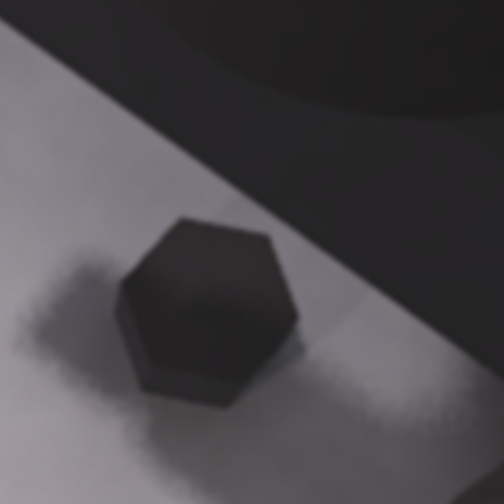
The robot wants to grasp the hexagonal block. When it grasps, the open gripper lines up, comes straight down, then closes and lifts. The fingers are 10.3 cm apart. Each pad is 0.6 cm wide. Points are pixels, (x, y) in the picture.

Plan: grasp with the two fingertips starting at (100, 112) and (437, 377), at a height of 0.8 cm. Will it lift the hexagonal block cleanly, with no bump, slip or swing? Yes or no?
No
